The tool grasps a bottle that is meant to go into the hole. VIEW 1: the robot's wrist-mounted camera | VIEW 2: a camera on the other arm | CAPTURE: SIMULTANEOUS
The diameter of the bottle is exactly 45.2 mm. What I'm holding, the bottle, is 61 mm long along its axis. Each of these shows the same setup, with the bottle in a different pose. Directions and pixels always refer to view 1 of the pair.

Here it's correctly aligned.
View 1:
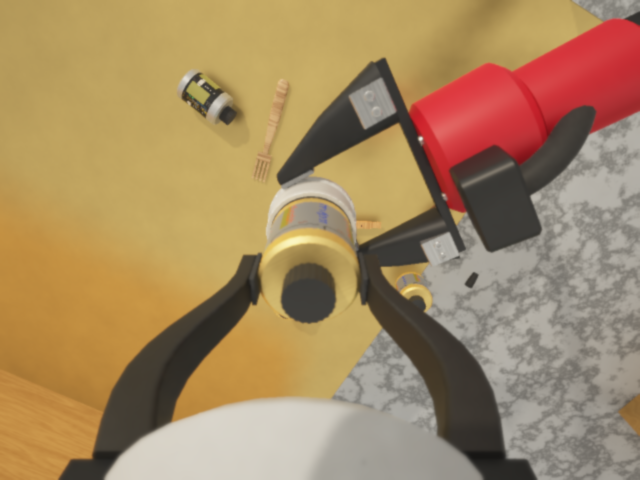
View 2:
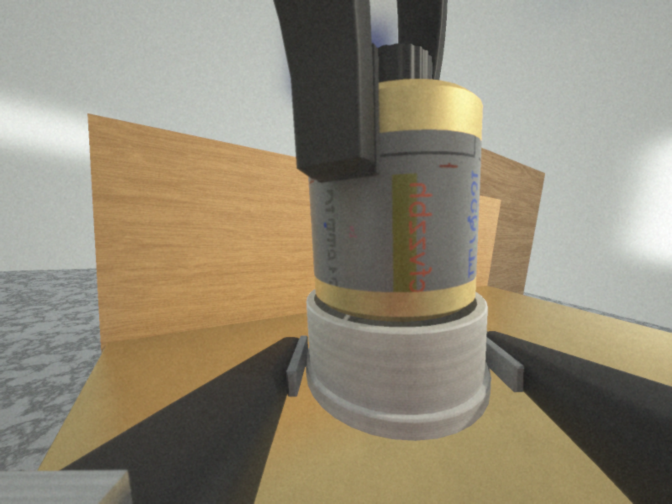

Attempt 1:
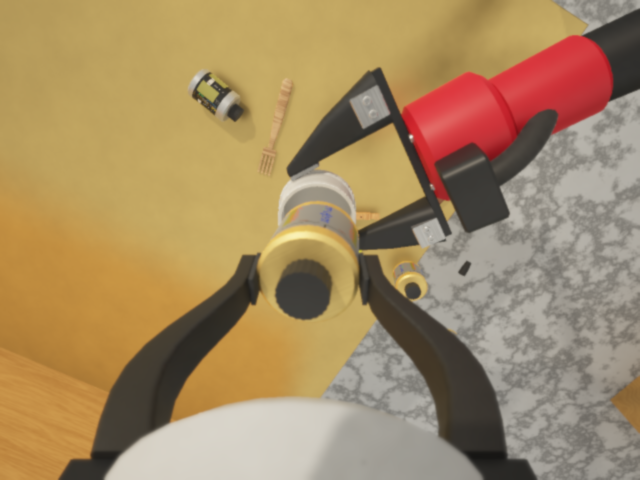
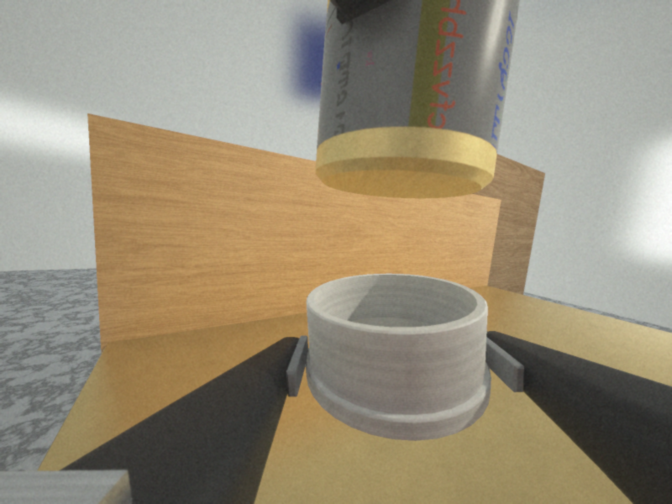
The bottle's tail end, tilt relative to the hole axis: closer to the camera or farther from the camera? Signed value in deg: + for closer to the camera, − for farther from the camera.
5

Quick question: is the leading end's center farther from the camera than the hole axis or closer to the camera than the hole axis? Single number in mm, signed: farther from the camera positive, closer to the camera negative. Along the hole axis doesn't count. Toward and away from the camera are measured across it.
-2.6

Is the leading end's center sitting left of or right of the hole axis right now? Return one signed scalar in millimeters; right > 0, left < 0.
1.1
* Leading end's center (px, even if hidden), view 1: (318, 238)
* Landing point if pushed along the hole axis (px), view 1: (318, 216)

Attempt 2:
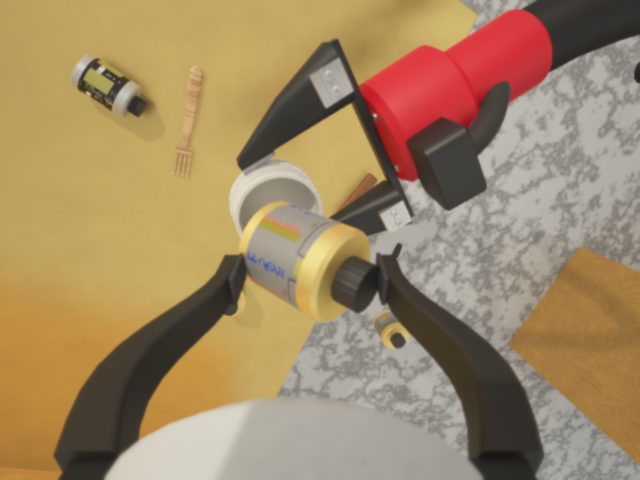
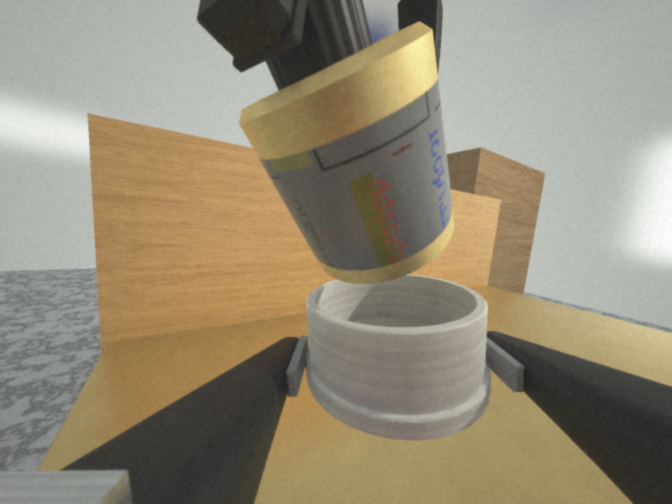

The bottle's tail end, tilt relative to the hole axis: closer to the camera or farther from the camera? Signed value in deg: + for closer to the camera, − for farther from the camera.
-14

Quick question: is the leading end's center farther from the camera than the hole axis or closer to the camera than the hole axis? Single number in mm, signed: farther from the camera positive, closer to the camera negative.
3.2

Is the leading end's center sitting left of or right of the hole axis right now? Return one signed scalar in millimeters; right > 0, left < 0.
-10.5
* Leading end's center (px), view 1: (269, 241)
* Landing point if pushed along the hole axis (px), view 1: (265, 228)

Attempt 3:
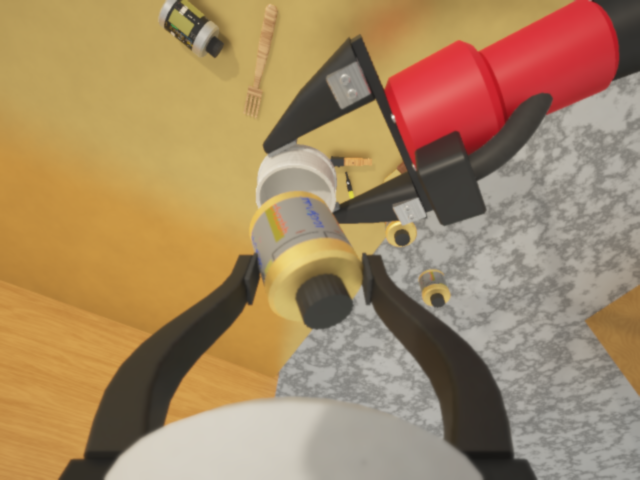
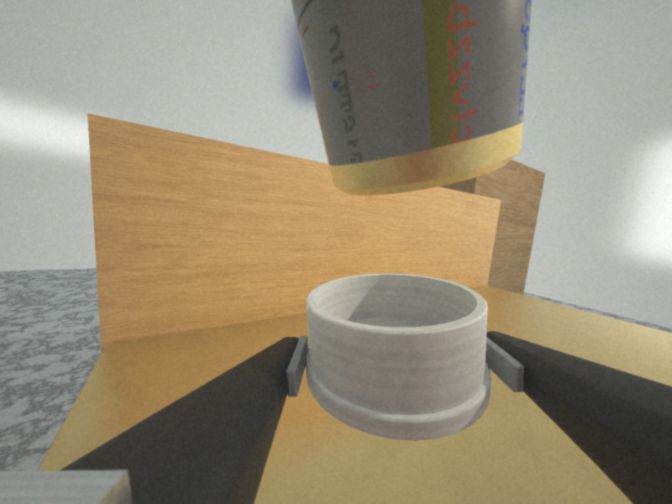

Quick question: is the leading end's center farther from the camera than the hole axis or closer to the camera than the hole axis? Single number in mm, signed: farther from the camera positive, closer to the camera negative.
-7.5

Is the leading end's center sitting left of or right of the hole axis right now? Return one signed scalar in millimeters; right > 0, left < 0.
-1.8
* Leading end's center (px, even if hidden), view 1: (290, 224)
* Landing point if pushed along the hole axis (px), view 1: (294, 189)
